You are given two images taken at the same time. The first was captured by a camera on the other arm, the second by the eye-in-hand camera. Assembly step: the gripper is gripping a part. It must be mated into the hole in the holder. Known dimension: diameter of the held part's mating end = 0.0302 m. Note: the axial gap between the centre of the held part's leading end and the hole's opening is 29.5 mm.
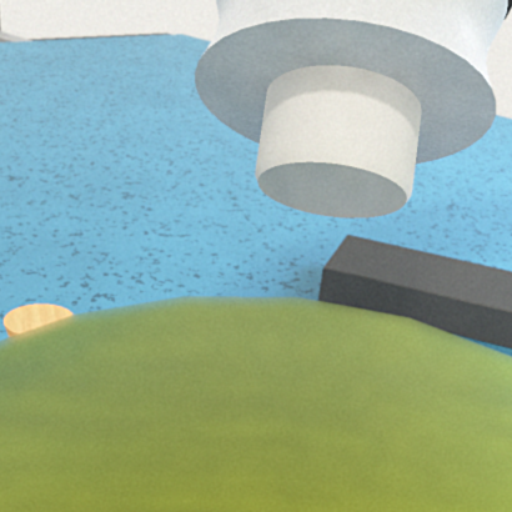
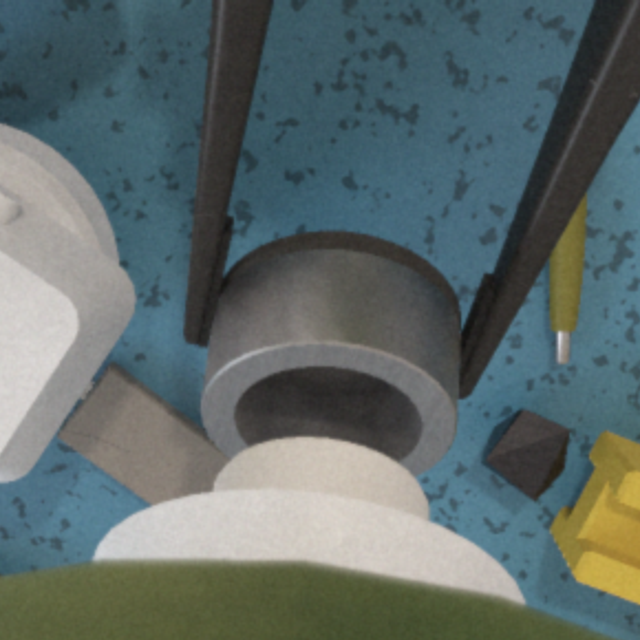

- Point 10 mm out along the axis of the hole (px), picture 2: [323, 475]
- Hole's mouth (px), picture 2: [327, 425]
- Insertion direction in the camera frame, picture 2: [0.09, -0.90, 0.43]
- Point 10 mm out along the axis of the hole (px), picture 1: [296, 313]

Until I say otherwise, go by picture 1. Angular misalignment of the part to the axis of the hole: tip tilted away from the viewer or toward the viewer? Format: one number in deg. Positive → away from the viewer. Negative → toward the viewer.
0
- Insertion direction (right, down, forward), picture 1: [-0.09, 0.99, -0.12]
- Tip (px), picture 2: [321, 497]
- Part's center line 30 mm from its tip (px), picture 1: [351, 46]
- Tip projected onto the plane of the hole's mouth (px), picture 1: [317, 344]

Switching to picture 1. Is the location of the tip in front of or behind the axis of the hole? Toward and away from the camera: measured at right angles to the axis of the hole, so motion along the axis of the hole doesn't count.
In front

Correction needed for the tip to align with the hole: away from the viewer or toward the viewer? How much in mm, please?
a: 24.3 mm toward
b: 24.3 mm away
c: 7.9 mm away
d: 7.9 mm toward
b
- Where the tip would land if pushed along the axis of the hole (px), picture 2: [337, 328]
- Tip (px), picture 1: [332, 192]

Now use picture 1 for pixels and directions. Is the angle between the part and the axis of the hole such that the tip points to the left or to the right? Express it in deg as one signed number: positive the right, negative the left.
-2

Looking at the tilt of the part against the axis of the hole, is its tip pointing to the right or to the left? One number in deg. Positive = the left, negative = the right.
+2
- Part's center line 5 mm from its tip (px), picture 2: [317, 527]
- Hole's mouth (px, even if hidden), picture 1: [292, 357]

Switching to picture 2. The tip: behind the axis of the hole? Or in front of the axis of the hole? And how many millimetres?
In front, 24.8 mm

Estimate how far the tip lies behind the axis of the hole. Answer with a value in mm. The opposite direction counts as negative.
-24.8
